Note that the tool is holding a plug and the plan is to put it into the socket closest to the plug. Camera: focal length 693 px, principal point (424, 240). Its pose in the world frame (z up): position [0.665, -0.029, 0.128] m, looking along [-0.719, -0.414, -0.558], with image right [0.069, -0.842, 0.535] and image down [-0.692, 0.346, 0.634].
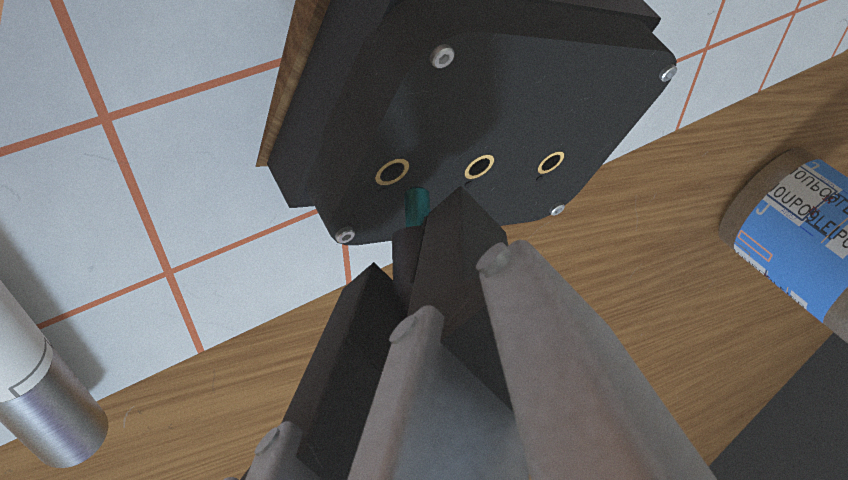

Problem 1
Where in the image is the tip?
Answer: (416, 190)

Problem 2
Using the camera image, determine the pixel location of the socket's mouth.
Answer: (392, 172)

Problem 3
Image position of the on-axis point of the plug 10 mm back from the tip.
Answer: (418, 232)

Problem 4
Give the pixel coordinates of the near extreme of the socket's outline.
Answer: (388, 165)

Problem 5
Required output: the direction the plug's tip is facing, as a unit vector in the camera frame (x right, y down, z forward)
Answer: [-0.05, -0.92, 0.38]

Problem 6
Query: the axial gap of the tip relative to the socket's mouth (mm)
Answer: 2.3

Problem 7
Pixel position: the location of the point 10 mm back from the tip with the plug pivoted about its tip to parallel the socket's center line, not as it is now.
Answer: (438, 224)

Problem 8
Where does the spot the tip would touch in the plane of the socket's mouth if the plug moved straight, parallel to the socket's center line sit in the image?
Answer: (411, 182)

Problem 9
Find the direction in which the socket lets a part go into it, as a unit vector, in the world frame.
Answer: [0.17, -0.06, -0.98]

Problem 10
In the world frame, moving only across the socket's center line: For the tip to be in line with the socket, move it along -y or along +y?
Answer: +y

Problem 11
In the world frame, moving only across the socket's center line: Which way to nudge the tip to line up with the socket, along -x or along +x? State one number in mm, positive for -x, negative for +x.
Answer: -5.9

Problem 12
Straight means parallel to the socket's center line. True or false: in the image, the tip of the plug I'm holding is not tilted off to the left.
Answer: True

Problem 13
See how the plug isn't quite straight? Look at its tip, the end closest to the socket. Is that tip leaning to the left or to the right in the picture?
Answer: Right

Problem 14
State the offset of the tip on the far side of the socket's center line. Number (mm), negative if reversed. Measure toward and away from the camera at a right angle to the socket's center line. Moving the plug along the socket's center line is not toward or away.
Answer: 7.9

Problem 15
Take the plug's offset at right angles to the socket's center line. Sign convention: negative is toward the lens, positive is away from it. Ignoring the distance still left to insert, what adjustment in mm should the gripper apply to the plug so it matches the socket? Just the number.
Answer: -7.9

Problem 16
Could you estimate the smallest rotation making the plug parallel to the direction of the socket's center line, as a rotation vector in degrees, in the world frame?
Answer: [23, 13, 3]
